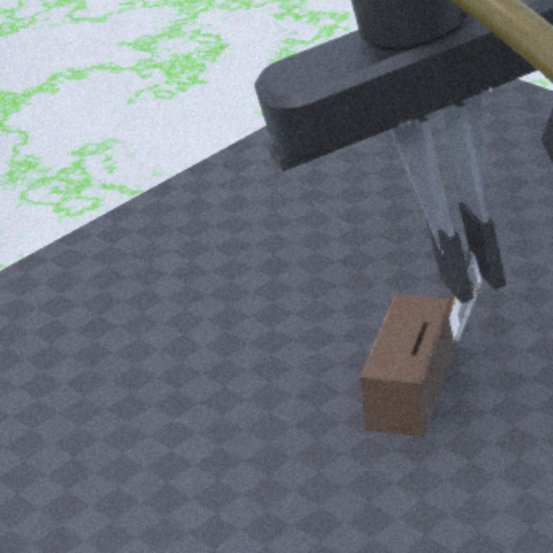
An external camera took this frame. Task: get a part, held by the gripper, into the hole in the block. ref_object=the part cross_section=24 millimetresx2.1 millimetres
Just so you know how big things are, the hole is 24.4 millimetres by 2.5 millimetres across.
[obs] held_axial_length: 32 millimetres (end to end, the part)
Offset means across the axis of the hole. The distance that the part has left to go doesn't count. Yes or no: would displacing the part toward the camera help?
Yes
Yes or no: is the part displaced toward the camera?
No
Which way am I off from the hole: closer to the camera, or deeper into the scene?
Deeper into the scene.
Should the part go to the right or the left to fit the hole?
It should go to the left.
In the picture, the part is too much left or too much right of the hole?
Too much right
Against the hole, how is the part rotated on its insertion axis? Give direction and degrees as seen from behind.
Anticlockwise 20°
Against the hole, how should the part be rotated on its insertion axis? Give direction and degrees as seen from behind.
Clockwise 20°
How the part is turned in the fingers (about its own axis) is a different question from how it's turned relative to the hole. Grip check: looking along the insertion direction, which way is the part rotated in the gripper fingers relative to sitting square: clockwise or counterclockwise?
Clockwise
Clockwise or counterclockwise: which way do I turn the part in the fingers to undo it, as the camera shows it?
counterclockwise
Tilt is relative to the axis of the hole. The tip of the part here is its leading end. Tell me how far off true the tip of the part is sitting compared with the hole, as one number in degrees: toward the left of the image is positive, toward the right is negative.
19°
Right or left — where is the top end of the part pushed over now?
It is pushed over to the right.
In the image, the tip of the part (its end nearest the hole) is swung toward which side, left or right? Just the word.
left
